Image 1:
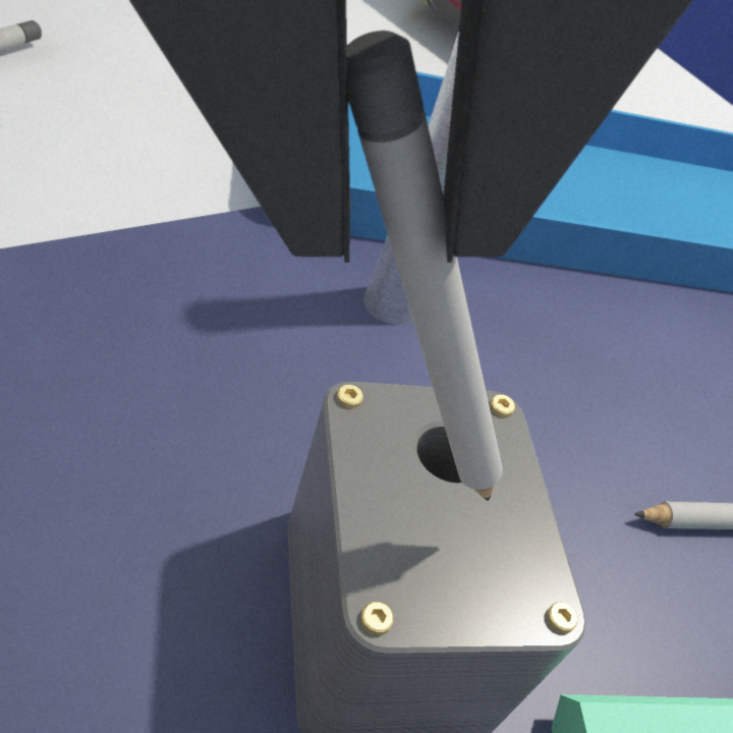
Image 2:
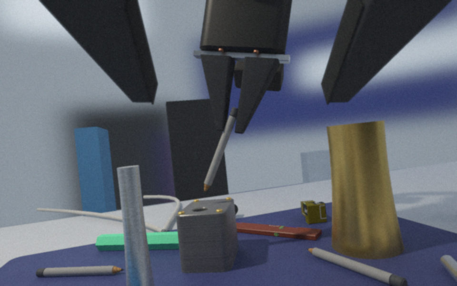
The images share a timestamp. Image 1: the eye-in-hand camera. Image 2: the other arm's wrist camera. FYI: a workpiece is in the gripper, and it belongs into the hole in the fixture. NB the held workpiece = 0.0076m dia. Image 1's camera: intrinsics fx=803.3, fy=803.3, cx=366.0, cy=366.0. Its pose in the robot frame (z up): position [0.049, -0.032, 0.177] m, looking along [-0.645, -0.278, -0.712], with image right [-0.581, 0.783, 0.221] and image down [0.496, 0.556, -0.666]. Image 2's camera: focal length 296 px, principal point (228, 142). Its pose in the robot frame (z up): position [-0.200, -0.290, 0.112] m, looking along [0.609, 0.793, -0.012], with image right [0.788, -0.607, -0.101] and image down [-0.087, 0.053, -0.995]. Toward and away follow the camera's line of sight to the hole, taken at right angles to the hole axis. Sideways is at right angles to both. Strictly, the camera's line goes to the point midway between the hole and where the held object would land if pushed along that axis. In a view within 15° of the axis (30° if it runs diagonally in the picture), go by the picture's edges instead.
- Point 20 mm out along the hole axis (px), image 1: (482, 389)
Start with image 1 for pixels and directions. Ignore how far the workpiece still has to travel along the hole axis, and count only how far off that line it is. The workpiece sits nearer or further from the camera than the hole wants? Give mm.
Nearer, 15.9 mm.
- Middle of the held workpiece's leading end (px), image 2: (204, 192)
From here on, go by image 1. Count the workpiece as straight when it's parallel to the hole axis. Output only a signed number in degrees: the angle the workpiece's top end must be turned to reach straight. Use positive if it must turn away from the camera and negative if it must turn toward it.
15
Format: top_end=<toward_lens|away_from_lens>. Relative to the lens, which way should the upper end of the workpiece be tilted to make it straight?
top_end=away_from_lens
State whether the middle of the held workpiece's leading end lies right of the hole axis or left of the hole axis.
Right
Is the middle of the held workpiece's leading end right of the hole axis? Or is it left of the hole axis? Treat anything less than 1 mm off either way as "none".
Right
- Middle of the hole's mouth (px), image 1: (451, 451)
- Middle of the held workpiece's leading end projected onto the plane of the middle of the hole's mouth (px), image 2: (205, 204)
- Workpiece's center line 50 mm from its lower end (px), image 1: (439, 309)
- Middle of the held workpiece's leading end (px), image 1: (487, 498)
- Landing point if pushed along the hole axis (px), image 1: (467, 532)
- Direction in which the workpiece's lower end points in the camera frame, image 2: [-0.35, 0.93, 0.10]
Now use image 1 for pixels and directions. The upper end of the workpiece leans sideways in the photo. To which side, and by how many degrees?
Left, 22°
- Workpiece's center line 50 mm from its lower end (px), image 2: (222, 145)
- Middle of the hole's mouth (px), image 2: (200, 209)
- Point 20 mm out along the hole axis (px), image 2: (198, 187)
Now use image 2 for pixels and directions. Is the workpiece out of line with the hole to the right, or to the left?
right
